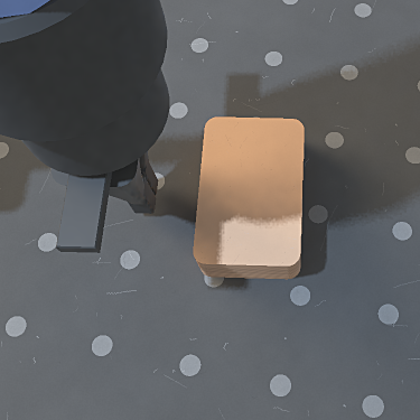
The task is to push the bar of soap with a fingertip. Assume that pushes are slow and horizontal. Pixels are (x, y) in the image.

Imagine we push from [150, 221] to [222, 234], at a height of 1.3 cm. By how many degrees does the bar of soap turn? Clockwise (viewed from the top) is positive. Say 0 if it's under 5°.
-15
